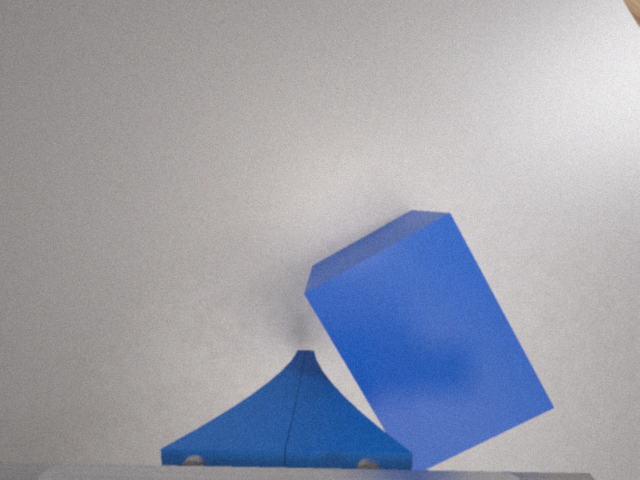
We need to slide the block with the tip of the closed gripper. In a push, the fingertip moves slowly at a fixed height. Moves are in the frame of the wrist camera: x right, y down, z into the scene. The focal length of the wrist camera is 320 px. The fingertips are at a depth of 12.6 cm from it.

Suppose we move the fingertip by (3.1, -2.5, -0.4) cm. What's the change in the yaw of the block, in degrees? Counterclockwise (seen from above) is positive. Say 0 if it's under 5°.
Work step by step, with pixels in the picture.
The push goes from (306, 366) to (386, 306).
In the picture, it goes mostly right.
The center of mass is at (411, 324). Projected to the push's height, it's at (404, 313).
The push's line passes above the center of mass.
Pushing right, above the center of mass, turns it clockwise.
Answer: -27
